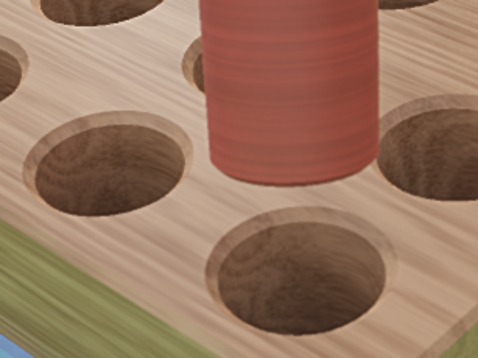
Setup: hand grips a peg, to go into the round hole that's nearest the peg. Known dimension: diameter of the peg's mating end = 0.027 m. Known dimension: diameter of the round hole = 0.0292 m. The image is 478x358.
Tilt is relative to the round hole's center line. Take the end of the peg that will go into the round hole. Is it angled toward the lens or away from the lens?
Toward the lens

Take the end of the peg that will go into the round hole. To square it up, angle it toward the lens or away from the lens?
Away from the lens

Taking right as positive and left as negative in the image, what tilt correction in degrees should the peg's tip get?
2°

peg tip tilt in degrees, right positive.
-2

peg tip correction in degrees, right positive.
2

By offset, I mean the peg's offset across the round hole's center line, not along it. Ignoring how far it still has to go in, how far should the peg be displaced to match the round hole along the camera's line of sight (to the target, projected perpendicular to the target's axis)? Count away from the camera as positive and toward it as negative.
-1.0 mm

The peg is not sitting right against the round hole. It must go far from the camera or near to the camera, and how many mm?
Near to the camera, by 1.0 mm.
